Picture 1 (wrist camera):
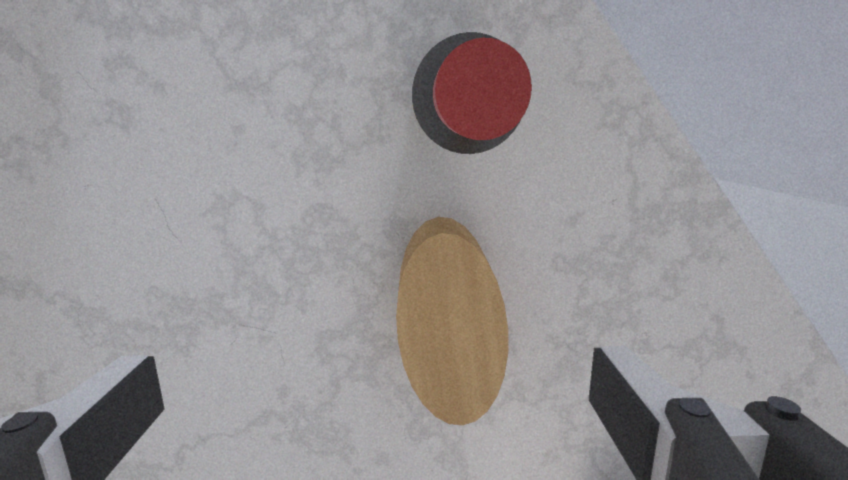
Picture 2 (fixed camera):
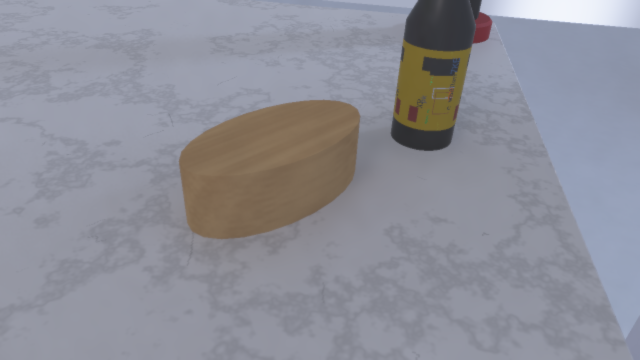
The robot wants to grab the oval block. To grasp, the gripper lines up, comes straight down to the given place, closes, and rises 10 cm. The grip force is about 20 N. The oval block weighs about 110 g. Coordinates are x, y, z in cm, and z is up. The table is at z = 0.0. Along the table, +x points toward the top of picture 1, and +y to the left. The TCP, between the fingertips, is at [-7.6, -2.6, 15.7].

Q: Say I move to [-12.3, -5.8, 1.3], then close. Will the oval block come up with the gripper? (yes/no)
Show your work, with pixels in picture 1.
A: Open fingertips: [370, 307] and [541, 304]
Their height above the table: 1.3 cm
Way in: clear.
The fingers overlap it by 2.3 cm from their tips.
Width at the pads: 5.8 cm
Once gripped, the pads press on it head-on.
Weight: about 110 g
Center of mass: [450, 320], 0.6 cm horizontally from the middle of where it's gripped
The pads can hold that.
Answer: yes

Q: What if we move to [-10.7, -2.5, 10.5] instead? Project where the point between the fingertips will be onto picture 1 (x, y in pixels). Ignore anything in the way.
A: [387, 371]

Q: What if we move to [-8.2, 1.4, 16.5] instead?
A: [185, 428]

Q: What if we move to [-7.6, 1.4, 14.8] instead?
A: [216, 359]

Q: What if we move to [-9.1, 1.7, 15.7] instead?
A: [196, 437]
